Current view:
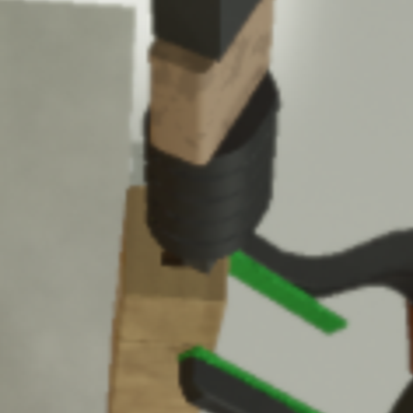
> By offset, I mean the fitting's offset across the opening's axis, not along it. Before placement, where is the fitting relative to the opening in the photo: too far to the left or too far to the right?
It's too far to the right.
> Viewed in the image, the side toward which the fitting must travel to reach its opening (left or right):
Left
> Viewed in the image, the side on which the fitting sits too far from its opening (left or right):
Right
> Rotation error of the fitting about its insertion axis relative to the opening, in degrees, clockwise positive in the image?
+26
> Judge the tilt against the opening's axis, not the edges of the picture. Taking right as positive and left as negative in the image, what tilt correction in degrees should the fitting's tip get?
-6°
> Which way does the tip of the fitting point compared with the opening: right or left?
Right
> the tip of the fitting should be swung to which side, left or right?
left
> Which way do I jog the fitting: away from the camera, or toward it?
away
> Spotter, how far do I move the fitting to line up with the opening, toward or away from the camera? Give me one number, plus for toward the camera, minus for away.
-3.9 mm
